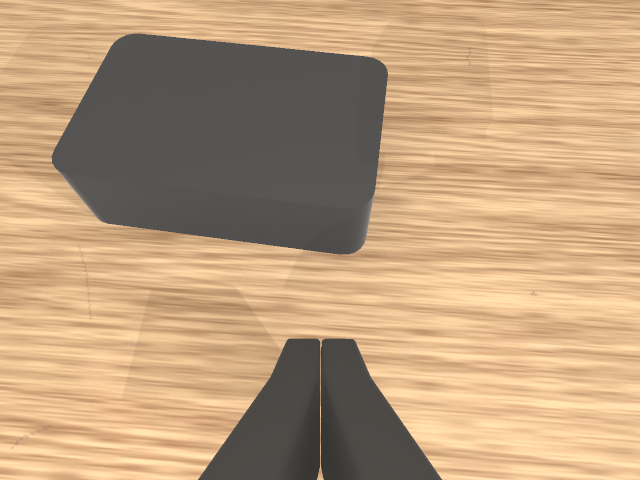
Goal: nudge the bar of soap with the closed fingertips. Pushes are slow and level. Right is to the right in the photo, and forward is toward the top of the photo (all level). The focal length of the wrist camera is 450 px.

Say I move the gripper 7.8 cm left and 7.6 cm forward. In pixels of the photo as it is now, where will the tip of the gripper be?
(85, 146)

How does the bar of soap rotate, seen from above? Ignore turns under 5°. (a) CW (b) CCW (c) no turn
a

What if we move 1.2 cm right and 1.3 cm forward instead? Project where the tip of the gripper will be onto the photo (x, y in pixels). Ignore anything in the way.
(364, 333)
